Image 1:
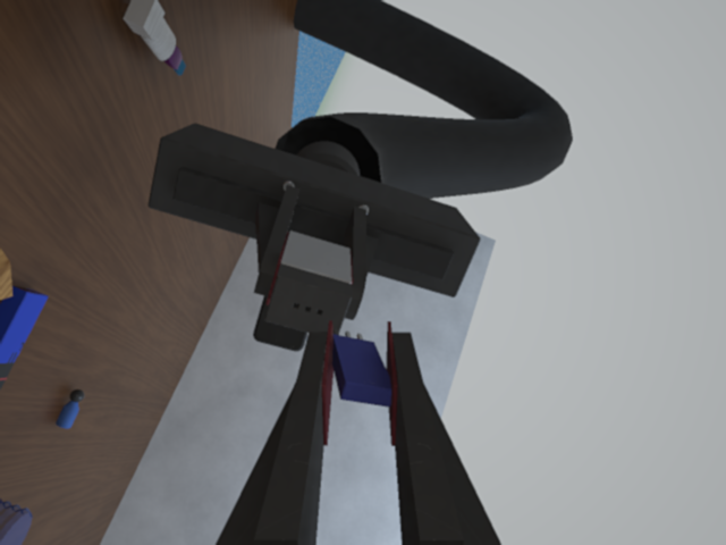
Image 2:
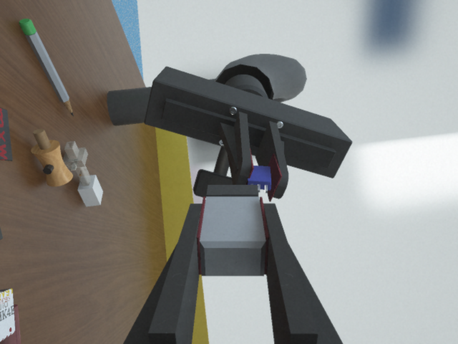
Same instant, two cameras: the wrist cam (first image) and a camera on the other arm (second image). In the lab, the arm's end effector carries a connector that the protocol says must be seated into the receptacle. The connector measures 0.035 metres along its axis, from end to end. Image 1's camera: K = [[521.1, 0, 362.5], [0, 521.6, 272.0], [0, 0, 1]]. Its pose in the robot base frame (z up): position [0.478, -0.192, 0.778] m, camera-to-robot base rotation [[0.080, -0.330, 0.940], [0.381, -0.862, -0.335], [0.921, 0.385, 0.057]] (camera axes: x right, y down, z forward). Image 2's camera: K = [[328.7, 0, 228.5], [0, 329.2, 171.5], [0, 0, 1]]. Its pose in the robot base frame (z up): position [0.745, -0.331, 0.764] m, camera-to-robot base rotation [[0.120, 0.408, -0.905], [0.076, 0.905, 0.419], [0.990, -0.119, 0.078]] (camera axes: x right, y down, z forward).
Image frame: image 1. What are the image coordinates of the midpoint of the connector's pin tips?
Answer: [347, 332]
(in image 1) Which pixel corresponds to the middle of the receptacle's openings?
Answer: [307, 309]
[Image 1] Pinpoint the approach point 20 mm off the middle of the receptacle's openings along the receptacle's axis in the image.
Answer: [303, 344]
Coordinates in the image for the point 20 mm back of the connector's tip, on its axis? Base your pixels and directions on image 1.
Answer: [357, 364]
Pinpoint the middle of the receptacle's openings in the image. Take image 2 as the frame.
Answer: [232, 199]
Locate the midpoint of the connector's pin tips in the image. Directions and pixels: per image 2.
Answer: [259, 191]
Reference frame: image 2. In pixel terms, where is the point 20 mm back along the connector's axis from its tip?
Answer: [259, 177]
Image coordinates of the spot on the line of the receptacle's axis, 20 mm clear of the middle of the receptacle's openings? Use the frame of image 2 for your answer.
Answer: [232, 179]
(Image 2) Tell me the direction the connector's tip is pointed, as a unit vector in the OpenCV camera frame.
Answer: [-0.10, 0.30, -0.95]
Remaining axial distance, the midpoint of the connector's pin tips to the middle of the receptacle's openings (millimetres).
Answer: 4.5 mm
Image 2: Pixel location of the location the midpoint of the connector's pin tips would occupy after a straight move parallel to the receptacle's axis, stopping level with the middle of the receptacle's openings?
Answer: [259, 196]
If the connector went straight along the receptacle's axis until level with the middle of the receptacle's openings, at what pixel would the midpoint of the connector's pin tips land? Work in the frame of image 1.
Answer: [346, 325]
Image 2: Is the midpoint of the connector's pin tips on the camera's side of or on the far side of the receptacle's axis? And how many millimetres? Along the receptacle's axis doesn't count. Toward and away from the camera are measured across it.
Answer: 0.5 mm to the camera's side
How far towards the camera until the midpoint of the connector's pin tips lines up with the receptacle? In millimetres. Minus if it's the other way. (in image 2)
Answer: -0.5
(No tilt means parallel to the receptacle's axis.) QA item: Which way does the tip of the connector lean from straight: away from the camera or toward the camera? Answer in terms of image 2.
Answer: The tip leans 8° toward the camera.
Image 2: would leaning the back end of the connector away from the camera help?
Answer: no
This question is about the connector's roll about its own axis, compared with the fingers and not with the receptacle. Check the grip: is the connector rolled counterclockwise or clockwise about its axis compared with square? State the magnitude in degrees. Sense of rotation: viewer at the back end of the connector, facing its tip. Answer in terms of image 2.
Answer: 15° clockwise
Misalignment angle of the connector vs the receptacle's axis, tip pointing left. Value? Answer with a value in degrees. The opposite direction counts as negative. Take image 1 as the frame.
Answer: +7
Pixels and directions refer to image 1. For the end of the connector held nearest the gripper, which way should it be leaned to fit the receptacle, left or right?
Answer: left
